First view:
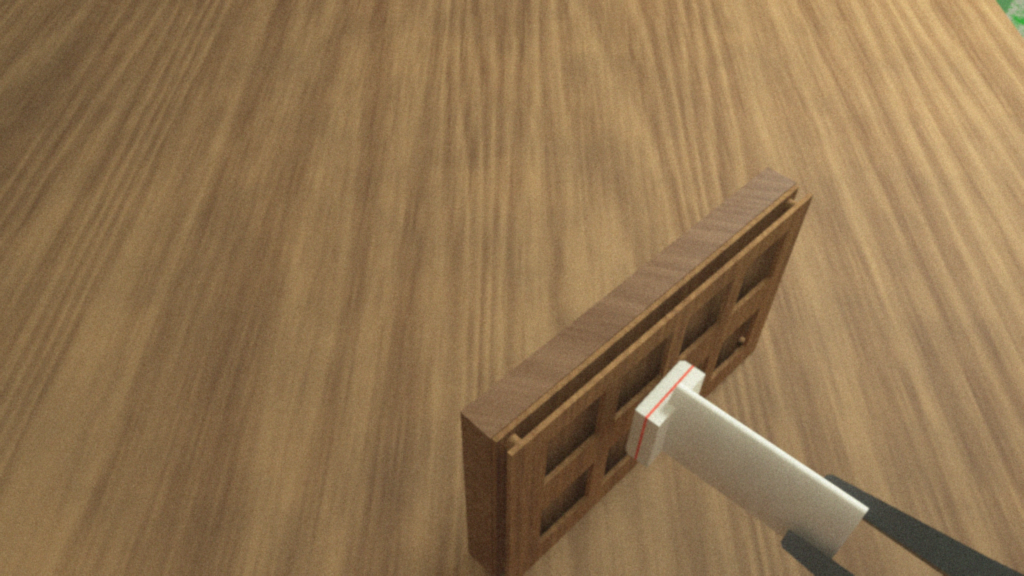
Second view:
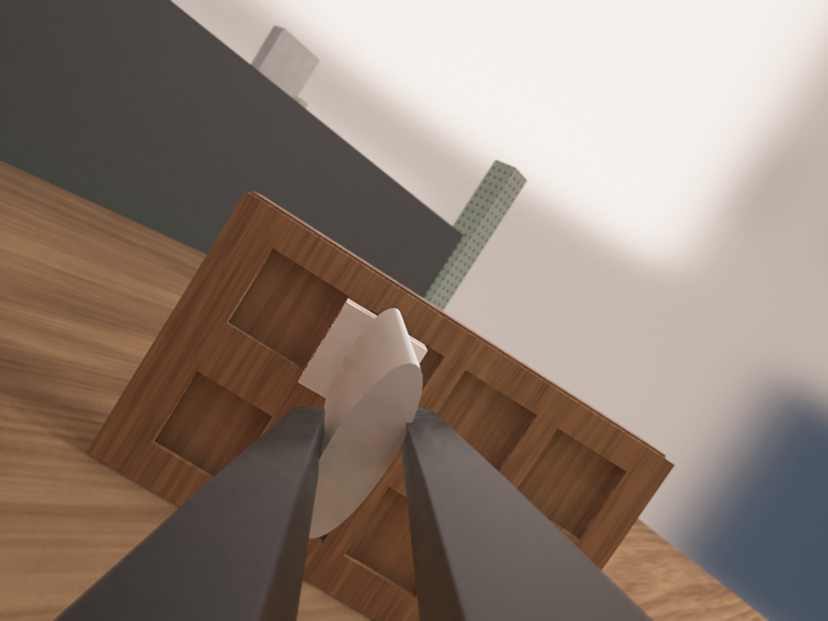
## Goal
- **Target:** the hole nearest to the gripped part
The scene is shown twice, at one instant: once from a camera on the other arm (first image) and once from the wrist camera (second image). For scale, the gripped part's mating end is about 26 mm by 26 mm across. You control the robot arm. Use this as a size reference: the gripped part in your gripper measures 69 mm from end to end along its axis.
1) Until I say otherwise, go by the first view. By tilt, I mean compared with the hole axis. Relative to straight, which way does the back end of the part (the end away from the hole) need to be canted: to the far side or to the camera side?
Camera side
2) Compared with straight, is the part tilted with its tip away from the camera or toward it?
It's tilted with its tip toward the camera.
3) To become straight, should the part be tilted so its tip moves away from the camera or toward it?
It should be tilted so its tip moves away from the camera.
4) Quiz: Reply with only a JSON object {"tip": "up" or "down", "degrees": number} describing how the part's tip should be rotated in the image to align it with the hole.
{"tip": "up", "degrees": 3}
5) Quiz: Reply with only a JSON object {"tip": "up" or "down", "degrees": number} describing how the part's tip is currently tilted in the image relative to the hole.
{"tip": "down", "degrees": 3}
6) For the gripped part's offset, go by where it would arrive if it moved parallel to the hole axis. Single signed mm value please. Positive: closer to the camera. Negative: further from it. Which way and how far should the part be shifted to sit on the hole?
-5
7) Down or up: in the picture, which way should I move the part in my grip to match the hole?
up
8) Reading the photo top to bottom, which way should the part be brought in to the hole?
Toward the top
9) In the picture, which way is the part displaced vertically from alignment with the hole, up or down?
Down
